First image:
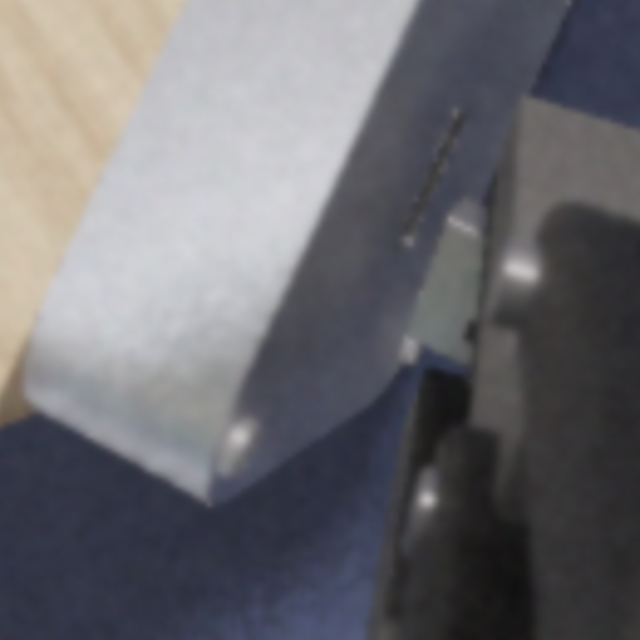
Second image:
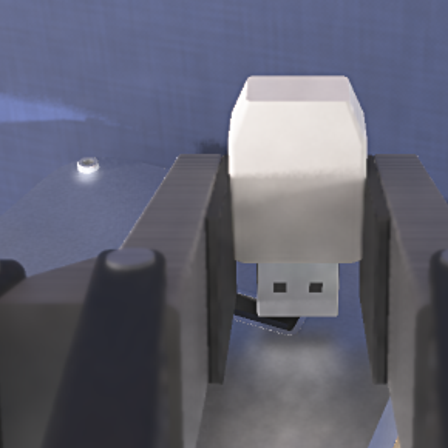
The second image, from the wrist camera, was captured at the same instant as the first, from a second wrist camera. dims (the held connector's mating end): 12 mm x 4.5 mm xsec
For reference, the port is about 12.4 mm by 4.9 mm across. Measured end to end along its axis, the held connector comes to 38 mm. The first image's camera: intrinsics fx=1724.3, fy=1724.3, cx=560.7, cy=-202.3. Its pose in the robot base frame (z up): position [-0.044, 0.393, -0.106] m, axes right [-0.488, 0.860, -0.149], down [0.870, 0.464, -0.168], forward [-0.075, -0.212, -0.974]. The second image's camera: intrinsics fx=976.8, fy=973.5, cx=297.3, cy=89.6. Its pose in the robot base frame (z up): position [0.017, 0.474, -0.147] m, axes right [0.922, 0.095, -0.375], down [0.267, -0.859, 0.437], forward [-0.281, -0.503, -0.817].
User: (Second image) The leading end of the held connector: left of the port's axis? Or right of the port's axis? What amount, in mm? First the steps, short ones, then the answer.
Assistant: Tip at (297, 307), port at (260, 311)
Gap along the axis ≈ 3.2 mm
Pushed straight in, it lands at (297, 323)
Its miss has a component of 37.1 px right
Scale that way ≈ 6.5 px/mm
Offset = 37.1 / 6.5 = 5.7 mm
So: 5.7 mm right

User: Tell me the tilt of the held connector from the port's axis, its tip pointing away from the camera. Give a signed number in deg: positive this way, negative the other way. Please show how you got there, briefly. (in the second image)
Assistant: Tip at (297, 307)
30 mm back along its center line: (297, 138)
If it were straight, that would be at (301, 137)
The difference has a component of 0.3 px closer to the camera
At about 3.81 px/mm, that's 0.3 / 3.81 = 0.1 mm
Its back end leans asin(0.1 / 30) = 0° that way
So: 0

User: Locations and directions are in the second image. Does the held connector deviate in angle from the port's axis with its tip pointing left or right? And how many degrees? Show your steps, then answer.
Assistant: Tip at (297, 307)
30 mm back along its center line: (297, 138)
If it were straight, that would be at (301, 137)
The difference has a component of 3.4 px left
At about 7.33 px/mm, that's 3.4 / 7.33 = 0.5 mm
Its back end leans asin(0.5 / 30) = 1° that way, so its tip points right
So: 1° right

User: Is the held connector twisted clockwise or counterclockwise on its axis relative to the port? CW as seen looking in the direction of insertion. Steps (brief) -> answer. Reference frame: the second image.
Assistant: Across its tip, its midline runs from (258, 307) to (337, 307)
Matched to the port, that would run from (261, 297) to (335, 317)
So it's rolled about 22° counterclockwise
So: Counterclockwise

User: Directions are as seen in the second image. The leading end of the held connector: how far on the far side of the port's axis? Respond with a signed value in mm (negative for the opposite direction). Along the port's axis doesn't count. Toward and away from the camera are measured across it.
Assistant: -2.8

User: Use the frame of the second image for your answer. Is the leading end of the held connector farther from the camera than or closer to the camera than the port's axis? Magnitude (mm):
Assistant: 2.8 mm closer
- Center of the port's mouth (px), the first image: (432, 179)
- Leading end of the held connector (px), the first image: (433, 266)
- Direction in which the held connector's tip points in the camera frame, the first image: [-0.90, -0.37, 0.21]
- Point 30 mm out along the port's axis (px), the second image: (259, 147)
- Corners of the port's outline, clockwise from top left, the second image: (231, 291), (303, 311), (291, 332), (217, 310)
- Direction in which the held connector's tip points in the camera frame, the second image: [0.00, 0.88, 0.48]
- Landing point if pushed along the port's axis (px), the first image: (399, 249)
